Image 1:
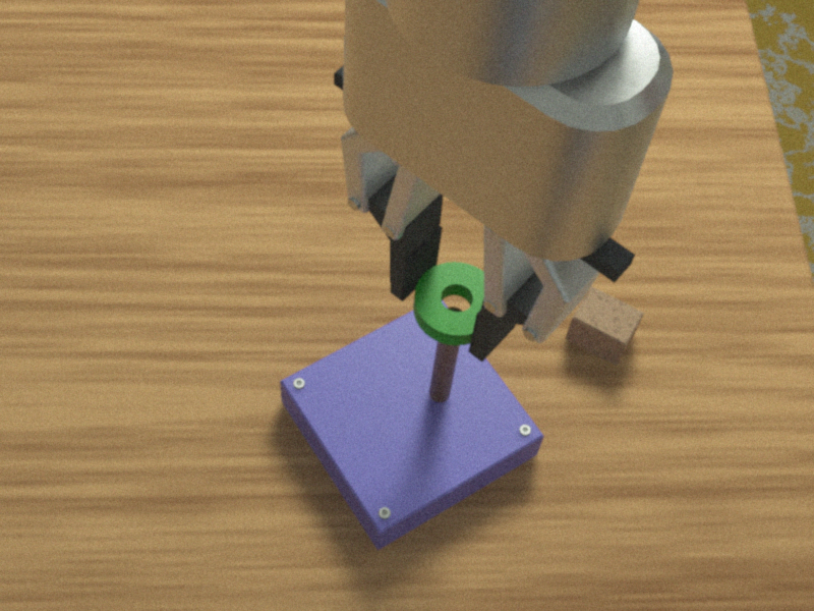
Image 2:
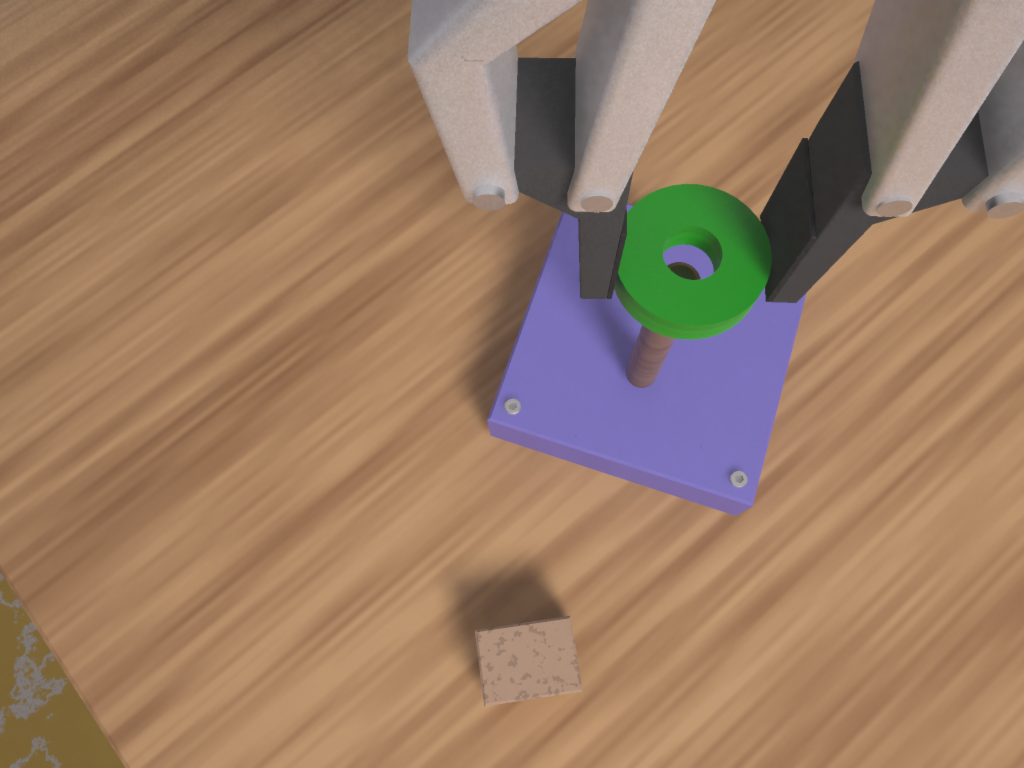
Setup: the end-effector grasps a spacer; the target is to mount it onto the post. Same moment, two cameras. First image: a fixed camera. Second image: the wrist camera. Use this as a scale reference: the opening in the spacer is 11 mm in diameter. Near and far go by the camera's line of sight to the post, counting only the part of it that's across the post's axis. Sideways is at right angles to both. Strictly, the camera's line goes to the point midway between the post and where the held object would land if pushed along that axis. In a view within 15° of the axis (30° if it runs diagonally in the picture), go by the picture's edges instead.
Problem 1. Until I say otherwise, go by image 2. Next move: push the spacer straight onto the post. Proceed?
Yes. It's lined up and straight, so slide it straight on.
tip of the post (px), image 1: (453, 315)
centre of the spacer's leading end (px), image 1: (454, 309)
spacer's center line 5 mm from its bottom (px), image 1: (456, 301)
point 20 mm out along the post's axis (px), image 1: (459, 285)
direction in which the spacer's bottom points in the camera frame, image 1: [-0.06, 0.50, 0.86]
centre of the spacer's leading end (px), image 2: (685, 270)
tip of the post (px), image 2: (681, 278)
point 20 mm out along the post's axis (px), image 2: (701, 230)
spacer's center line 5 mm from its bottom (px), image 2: (689, 258)
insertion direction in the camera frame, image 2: [0.03, 0.29, 0.96]
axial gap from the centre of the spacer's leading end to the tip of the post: 0.0039 m
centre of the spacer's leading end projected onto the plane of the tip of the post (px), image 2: (681, 278)
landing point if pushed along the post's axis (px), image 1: (453, 314)
